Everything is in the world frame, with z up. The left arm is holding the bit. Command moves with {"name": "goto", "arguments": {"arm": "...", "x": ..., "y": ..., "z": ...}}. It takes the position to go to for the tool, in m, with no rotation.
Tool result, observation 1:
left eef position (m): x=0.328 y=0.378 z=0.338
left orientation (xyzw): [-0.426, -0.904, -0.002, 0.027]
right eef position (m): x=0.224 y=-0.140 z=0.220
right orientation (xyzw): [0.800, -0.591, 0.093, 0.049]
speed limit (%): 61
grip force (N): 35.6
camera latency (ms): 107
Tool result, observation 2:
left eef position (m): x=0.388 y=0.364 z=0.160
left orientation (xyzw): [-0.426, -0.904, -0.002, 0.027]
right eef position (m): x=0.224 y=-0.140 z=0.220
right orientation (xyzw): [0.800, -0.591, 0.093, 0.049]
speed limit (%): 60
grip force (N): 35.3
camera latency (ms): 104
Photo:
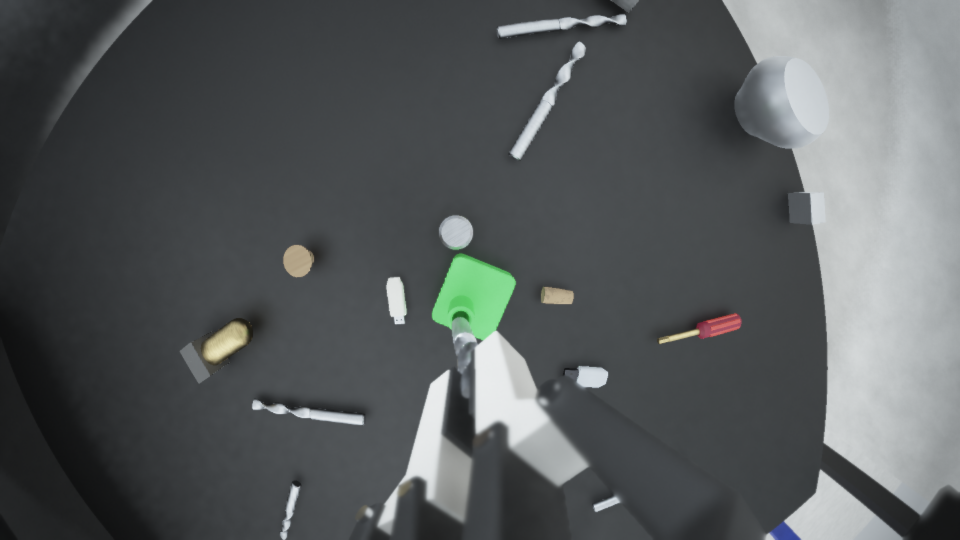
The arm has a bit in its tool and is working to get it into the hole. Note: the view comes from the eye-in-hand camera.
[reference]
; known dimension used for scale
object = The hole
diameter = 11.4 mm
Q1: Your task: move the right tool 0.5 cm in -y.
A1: {"name": "goto", "arguments": {"arm": "right", "x": 0.224, "y": -0.145, "z": 0.220}}
